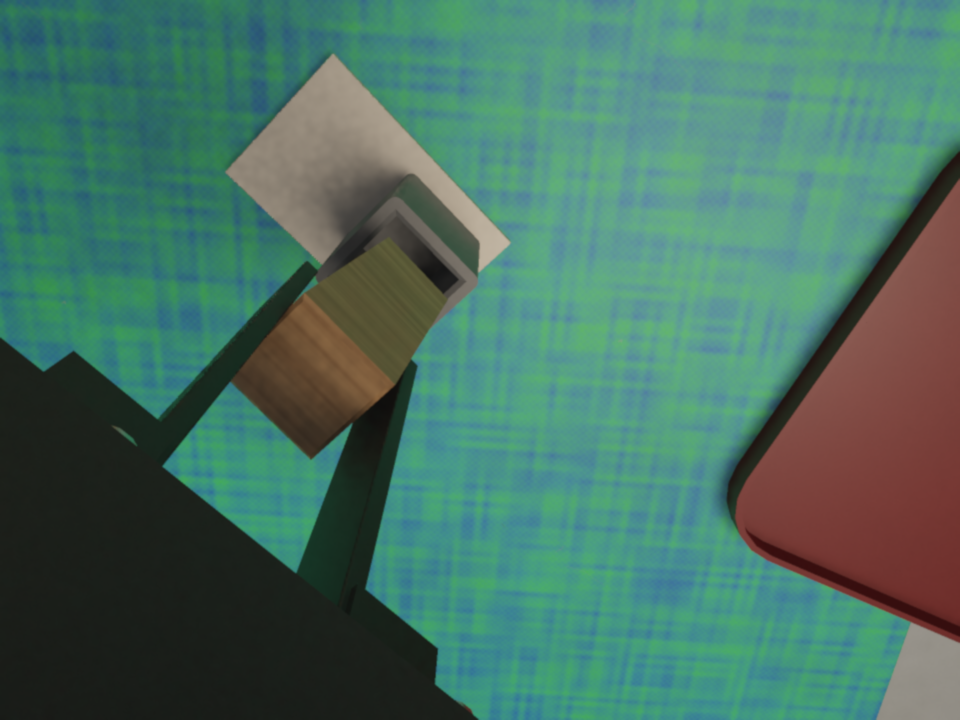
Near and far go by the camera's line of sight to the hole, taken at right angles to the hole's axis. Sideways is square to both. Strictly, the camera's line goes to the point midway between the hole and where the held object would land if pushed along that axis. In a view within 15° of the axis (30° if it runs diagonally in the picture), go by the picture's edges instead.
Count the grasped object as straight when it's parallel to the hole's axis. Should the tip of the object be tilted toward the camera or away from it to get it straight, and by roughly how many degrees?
Toward the camera, 2.4°
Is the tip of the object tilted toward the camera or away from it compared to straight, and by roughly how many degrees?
Away from the camera, 2.4°
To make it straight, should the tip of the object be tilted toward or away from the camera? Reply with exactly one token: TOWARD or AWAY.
TOWARD
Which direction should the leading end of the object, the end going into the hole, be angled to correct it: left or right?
left
